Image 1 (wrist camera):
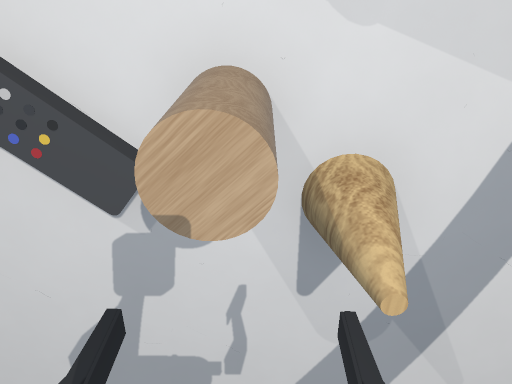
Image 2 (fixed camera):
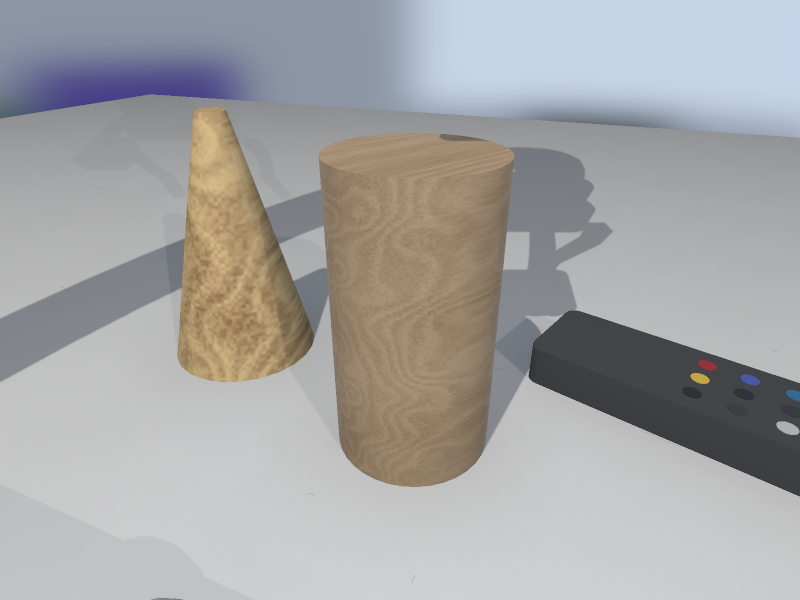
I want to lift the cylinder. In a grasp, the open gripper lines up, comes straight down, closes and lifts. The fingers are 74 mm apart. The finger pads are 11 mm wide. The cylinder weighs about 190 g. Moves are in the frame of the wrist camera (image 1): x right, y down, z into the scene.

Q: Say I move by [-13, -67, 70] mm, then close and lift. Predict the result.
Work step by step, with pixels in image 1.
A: Open fingertips: [143, 148] and [285, 149]
Their height above the table: 68 mm
Way in: clear.
The fingers overlap it by 45 mm from their tips.
Width at the pads: 59 mm
Once gripped, the pads press on it head-on.
Weight: about 190 g
Center of mass: [219, 138], 2 mm horizontally from the middle of where it's gripped
The pads can hold that.
Answer: It's held firmly, and lifts cleanly.

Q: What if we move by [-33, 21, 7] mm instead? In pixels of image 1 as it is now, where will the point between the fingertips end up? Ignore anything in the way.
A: [142, 374]

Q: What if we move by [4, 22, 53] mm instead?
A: [246, 332]

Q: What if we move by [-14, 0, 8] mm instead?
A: [192, 315]

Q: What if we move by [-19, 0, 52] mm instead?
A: [196, 287]

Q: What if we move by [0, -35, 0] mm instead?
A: [230, 220]

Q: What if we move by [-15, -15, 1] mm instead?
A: [188, 279]
